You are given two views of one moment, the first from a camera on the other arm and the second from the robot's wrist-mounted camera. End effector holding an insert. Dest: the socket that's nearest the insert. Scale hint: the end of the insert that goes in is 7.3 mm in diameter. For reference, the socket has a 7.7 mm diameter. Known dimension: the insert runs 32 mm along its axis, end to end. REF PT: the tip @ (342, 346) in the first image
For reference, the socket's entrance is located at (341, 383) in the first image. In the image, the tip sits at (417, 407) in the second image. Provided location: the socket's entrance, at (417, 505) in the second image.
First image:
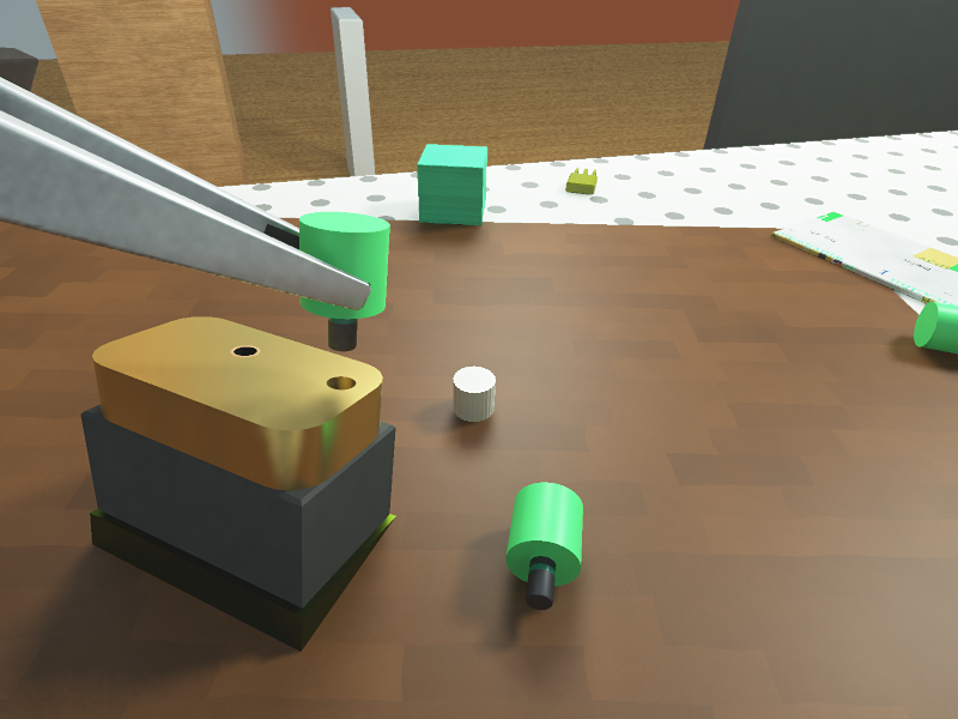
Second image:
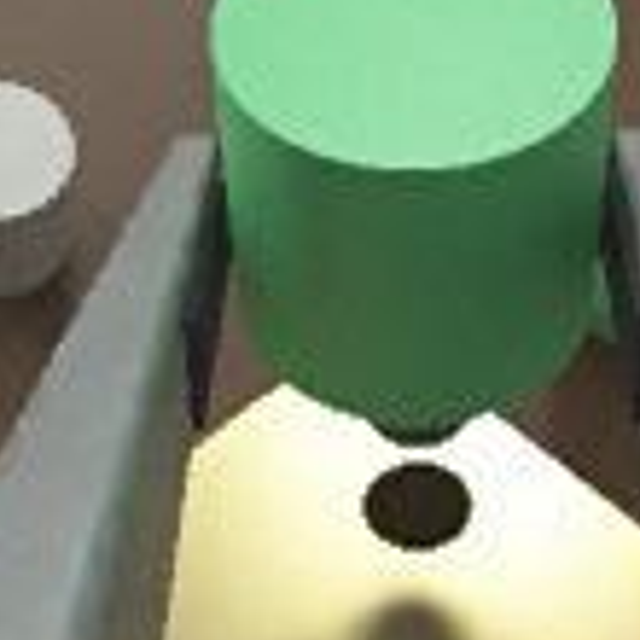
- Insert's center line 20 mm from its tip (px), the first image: (344, 271)
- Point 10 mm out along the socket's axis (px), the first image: (342, 348)
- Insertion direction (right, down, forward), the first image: [-0.12, 0.90, 0.41]
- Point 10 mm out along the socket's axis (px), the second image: (416, 415)
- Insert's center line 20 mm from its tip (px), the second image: (415, 187)
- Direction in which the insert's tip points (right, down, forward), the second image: [0.00, 0.71, 0.70]
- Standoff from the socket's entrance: 10.8 mm
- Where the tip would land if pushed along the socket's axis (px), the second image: (418, 505)
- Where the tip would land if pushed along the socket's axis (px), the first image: (341, 383)
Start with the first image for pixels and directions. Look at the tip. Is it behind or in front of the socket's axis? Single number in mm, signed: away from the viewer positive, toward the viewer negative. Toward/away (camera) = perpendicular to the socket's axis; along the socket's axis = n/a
0.0
